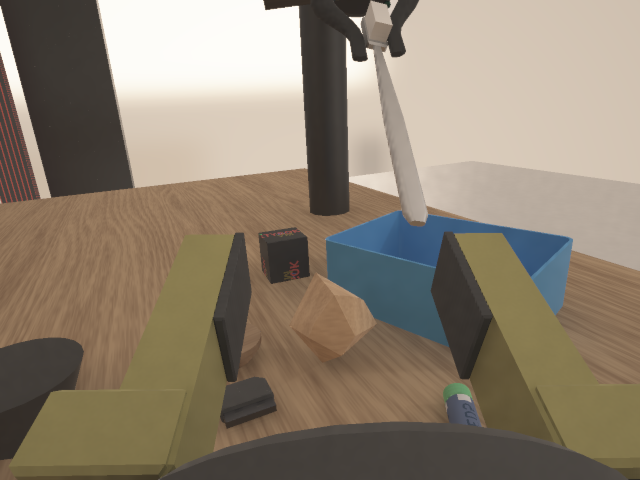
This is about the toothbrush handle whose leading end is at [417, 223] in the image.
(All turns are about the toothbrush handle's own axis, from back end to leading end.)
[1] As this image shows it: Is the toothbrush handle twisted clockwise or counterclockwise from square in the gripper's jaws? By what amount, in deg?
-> clockwise, 21 degrees
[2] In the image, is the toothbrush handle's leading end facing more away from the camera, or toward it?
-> toward
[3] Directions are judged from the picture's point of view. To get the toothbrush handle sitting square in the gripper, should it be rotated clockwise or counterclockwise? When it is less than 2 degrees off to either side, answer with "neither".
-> counterclockwise
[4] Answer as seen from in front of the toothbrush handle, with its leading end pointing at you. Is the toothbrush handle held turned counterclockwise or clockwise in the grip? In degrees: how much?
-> clockwise, 21 degrees
